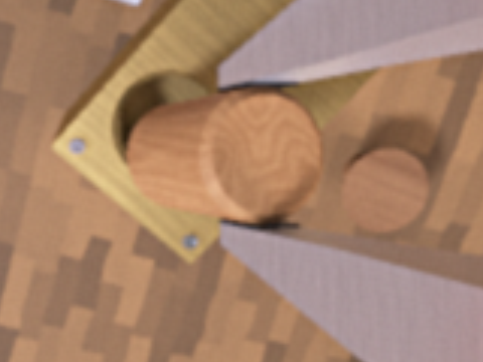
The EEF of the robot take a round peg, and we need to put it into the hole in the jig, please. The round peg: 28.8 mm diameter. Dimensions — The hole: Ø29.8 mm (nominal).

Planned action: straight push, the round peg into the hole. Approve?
Not yet. Swing the round peg's rear end 16.5° left and 14.0° down in the image, pivoting on its tip. Shift the round peg 0.1 cm left and 0.5 cm up in the image. Then slide it straight in.
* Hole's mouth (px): (169, 127)
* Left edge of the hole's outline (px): (118, 127)
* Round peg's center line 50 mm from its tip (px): (258, 155)
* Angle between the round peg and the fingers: 0.0°
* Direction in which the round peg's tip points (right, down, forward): [-0.32, 0.01, 0.95]
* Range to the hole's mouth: 20.7 cm

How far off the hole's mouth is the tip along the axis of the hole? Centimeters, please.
Hard to tell from nearly end-on: about 0 to 1.7 cm. A look from the side would help.
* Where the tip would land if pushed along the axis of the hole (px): (171, 145)
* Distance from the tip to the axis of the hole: 0.6 cm
